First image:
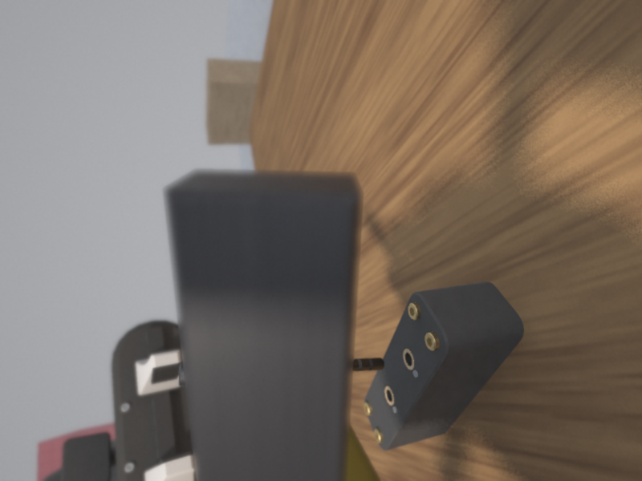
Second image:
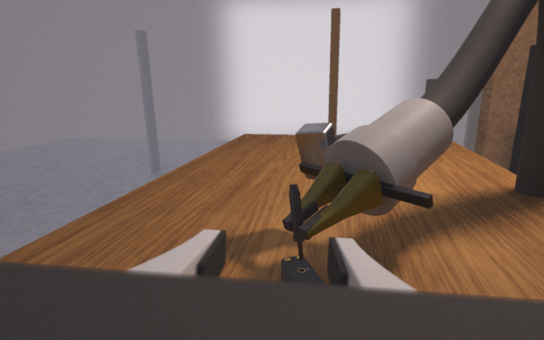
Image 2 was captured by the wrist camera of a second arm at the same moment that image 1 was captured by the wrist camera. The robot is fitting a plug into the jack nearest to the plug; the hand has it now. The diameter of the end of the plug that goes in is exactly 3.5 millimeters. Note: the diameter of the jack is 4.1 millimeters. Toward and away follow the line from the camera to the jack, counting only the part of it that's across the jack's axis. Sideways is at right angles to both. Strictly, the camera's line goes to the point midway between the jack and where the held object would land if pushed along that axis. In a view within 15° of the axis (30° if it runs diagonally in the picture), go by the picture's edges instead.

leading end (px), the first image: [382, 363]
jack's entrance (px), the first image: [408, 359]
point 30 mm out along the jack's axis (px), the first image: [313, 379]
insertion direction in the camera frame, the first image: [0.94, -0.09, 0.32]
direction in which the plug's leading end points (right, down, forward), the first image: [0.92, 0.08, 0.39]
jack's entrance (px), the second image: [301, 270]
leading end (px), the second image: [301, 258]
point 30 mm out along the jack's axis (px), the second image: [302, 233]
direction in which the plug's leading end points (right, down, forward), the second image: [0.11, 0.99, 0.10]
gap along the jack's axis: 9.1 mm
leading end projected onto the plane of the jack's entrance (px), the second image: [301, 269]
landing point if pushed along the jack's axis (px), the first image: [409, 357]

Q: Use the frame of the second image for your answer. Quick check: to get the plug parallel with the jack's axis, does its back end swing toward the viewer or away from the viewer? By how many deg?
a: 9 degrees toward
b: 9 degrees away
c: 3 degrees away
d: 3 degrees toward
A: a

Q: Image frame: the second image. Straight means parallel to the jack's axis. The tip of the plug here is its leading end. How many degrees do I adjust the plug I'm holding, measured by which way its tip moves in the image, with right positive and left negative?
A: -6°

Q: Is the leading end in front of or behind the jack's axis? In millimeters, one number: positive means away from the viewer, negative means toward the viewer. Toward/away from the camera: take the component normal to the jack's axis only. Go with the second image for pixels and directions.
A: 0.8

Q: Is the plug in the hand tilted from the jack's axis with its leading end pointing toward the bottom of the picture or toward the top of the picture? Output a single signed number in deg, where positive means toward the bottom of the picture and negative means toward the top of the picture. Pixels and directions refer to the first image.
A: 7
